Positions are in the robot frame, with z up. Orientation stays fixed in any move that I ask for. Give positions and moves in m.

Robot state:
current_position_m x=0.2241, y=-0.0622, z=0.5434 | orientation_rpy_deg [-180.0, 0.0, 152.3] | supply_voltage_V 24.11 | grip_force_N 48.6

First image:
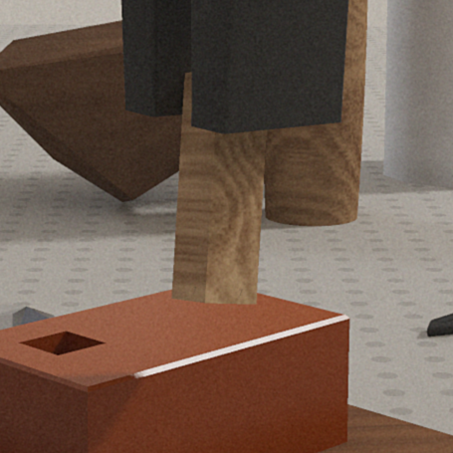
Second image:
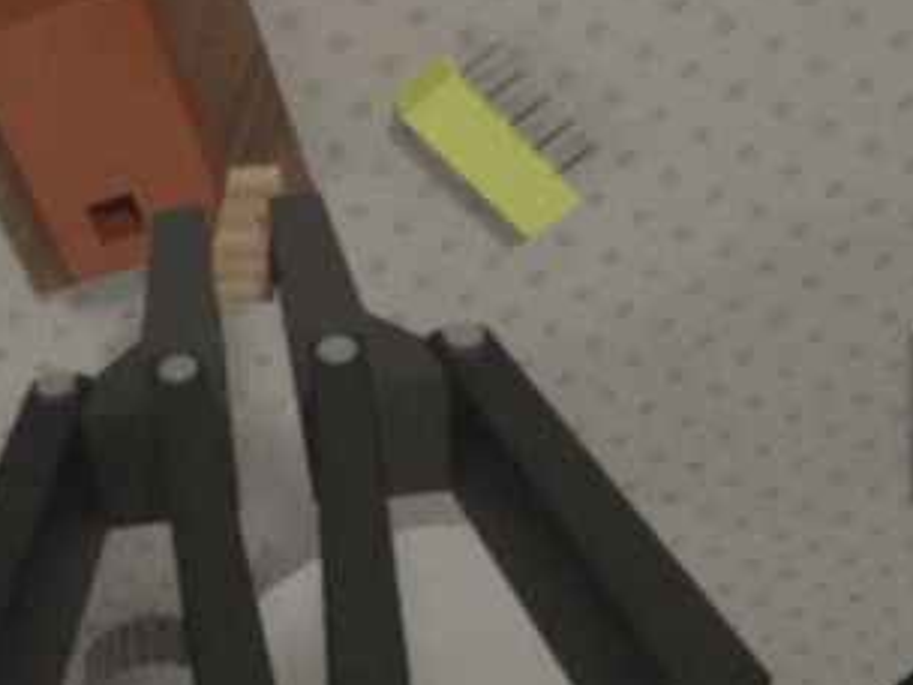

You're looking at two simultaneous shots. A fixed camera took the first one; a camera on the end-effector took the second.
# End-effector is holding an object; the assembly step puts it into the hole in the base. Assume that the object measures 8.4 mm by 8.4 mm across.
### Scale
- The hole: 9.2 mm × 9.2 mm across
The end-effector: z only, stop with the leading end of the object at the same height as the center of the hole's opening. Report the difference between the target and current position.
x=0.0000, y=0.0000, z=-0.0107
